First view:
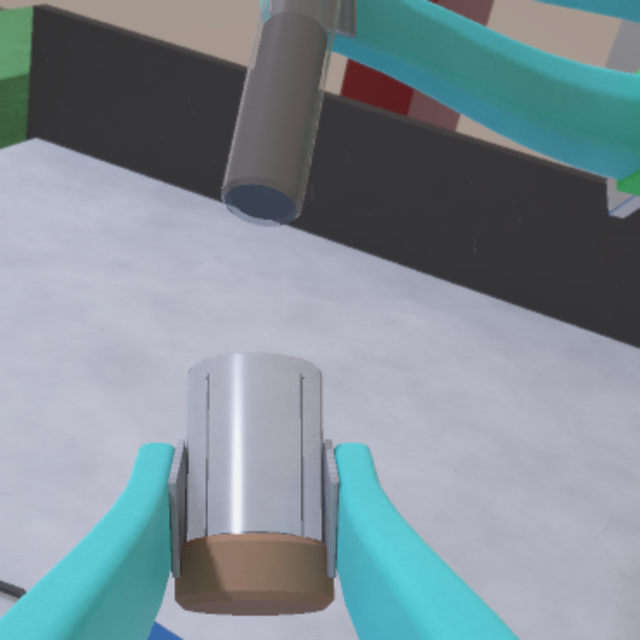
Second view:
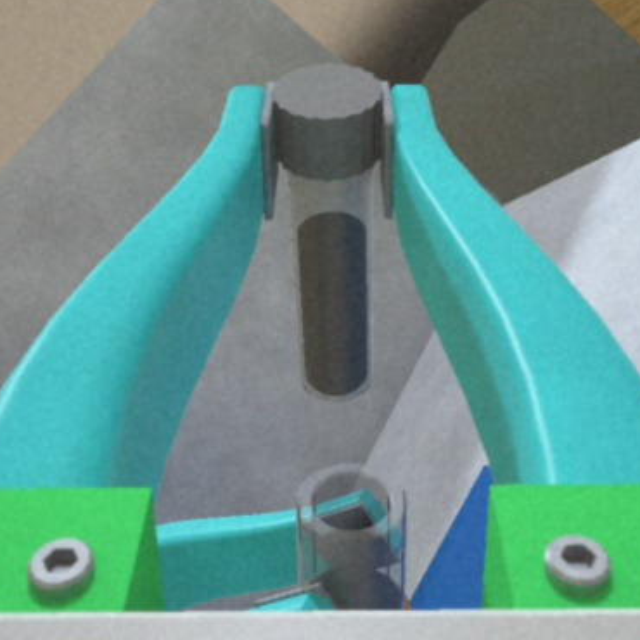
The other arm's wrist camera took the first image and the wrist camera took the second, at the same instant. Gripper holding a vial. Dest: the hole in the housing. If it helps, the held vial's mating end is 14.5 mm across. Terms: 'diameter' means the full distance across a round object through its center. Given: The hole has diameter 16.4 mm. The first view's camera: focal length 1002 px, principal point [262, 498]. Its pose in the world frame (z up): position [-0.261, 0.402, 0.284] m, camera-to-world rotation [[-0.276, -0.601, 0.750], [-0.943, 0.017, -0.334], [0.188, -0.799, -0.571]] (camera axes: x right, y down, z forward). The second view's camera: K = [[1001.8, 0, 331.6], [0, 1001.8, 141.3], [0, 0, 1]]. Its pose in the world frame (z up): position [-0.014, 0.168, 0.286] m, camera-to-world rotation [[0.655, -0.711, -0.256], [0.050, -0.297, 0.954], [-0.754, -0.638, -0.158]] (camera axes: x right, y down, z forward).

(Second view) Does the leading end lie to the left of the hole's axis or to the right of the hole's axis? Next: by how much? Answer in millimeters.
left, 2.8 mm

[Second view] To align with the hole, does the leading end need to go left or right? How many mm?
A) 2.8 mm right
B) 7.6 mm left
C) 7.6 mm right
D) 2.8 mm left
A

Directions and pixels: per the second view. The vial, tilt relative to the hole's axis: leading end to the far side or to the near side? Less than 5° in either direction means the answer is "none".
far side

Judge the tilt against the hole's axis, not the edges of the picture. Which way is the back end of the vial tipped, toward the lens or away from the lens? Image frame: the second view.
Toward the lens
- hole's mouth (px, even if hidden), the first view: [254, 374]
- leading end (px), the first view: [260, 206]
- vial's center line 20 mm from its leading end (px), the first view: [280, 110]
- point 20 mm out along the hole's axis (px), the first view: [255, 267]
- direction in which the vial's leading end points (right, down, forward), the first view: [-0.18, 0.95, -0.26]
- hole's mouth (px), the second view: [351, 499]
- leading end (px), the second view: [336, 377]
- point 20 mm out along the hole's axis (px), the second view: [350, 421]
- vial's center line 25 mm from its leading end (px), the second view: [333, 280]
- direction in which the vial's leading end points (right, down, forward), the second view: [0.03, 0.84, 0.54]
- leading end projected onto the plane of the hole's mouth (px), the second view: [337, 499]
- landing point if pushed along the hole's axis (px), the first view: [260, 369]

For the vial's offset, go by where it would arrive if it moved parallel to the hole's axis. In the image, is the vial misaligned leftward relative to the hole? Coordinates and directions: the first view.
No

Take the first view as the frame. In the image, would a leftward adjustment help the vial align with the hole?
Yes

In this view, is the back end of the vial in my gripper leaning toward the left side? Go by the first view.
No

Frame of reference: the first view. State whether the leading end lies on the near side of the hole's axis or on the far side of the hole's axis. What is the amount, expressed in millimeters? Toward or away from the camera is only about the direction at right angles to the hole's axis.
near side, 2.6 mm

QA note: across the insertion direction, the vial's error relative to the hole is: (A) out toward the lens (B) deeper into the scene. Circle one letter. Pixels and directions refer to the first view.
A
